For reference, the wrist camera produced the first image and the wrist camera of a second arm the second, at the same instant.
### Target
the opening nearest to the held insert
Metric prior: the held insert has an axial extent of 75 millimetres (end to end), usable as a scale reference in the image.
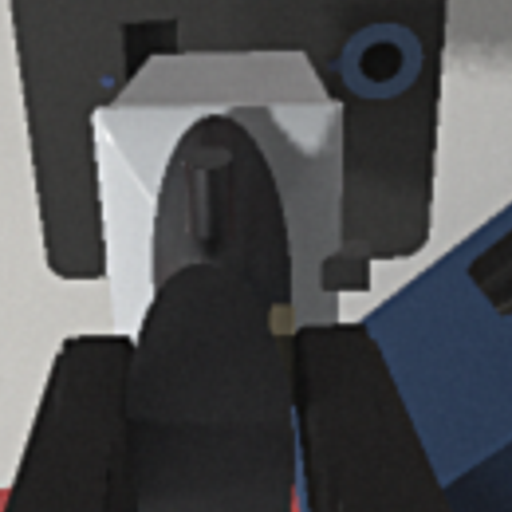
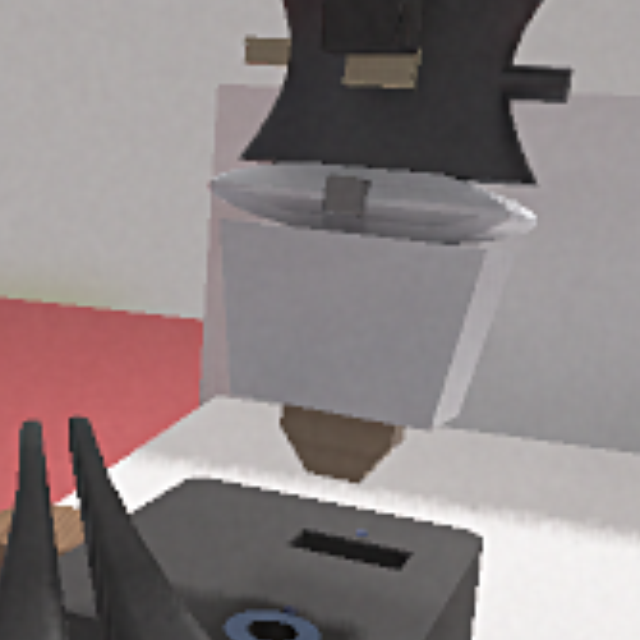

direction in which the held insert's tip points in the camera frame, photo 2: [-0.11, 0.98, 0.14]
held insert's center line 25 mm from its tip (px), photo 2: x=359, y=312
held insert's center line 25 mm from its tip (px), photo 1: x=227, y=200
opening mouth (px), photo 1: x=154, y=77
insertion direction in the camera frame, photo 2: [-0.04, 0.98, 0.21]

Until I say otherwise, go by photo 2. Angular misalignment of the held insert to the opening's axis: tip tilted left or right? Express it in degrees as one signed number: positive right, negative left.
-3.2

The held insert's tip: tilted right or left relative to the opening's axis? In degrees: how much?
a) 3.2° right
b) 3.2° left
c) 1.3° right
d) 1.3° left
b
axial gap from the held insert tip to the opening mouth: 15.3 mm
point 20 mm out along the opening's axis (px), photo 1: x=156, y=137
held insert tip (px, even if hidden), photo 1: x=232, y=117
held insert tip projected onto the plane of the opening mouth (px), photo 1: x=225, y=73
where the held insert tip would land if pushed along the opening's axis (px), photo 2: x=326, y=571

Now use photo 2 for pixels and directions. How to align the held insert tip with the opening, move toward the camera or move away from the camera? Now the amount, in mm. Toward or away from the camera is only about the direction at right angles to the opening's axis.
10.8 mm away
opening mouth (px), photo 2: x=349, y=548

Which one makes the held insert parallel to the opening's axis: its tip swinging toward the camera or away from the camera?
away
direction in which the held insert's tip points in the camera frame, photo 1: [0.08, -0.56, 0.82]

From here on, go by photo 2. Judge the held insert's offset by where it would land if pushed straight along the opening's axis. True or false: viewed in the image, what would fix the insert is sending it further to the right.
True

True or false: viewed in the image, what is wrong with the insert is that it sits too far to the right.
False
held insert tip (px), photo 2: x=335, y=476

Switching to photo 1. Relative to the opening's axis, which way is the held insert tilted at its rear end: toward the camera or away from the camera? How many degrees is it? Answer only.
2.0° toward

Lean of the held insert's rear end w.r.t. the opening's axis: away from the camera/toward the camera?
toward
